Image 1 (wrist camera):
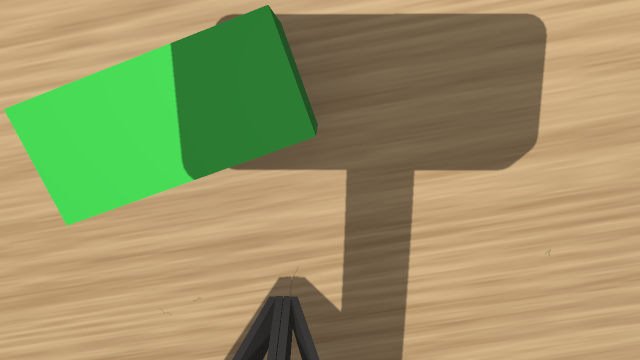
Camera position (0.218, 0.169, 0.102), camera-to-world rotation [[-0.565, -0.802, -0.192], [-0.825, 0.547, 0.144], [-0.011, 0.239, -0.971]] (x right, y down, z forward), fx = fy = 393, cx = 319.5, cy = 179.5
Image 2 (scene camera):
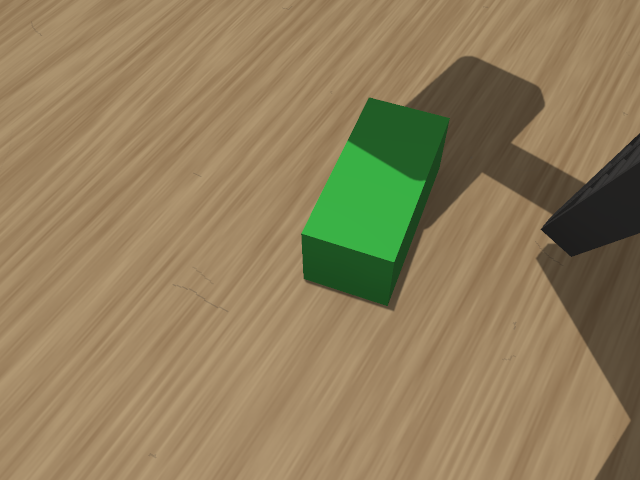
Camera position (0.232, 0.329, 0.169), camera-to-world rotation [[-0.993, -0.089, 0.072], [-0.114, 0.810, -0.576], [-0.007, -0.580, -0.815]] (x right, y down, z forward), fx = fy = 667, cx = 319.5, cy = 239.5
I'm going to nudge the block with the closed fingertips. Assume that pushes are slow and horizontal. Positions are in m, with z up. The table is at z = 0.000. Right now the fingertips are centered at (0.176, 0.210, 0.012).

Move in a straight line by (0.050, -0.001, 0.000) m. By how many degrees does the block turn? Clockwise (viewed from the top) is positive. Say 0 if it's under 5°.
23

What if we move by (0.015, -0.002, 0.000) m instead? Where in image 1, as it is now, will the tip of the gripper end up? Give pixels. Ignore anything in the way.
(256, 264)
